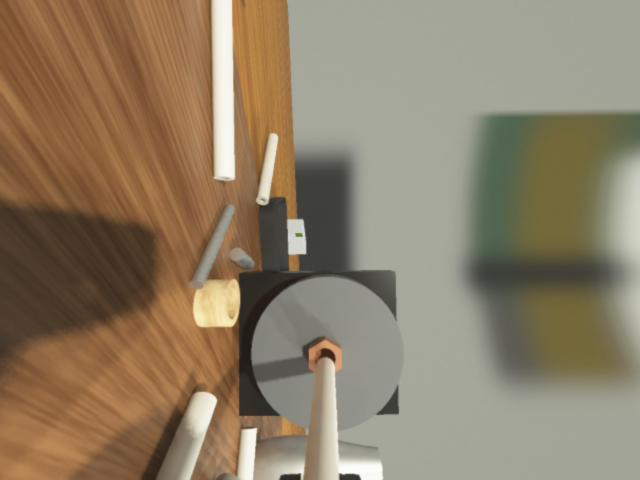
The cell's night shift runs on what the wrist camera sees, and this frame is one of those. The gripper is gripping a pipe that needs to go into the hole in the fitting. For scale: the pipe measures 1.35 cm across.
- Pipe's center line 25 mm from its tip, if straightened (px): [325, 383]
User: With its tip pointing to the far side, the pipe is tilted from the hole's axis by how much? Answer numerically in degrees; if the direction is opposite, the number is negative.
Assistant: 1.0
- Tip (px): [325, 366]
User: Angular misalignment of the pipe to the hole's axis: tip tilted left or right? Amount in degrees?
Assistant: 1.8° right
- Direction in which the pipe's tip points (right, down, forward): [0.03, 0.06, 1.00]
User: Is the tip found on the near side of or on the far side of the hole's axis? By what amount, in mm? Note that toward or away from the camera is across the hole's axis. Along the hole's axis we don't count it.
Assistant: 5.6 mm to the far side
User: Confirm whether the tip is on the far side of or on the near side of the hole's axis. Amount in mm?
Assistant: 5.6 mm to the far side
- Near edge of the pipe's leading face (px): [324, 357]
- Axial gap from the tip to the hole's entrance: 0.4 mm
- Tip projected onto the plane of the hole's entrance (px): [325, 366]
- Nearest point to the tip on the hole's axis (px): [325, 359]
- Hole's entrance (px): [325, 358]
